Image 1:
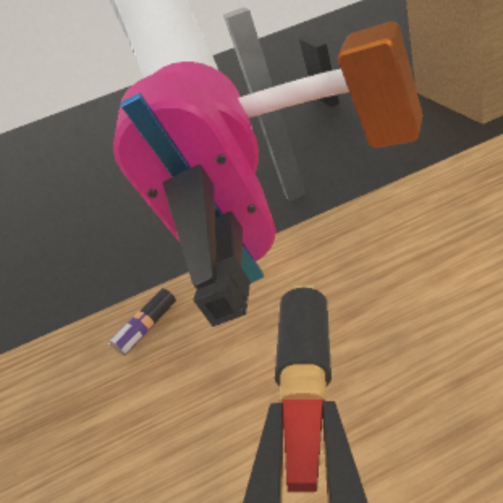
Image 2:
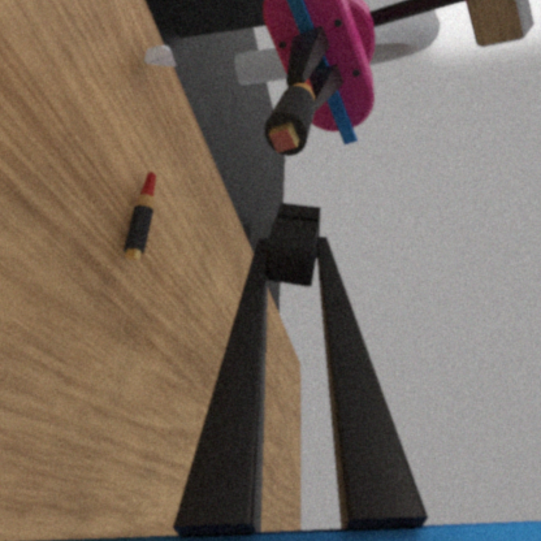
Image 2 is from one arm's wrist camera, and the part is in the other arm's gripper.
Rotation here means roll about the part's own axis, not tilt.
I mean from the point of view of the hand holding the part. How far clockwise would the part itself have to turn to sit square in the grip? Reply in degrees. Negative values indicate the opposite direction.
0.0
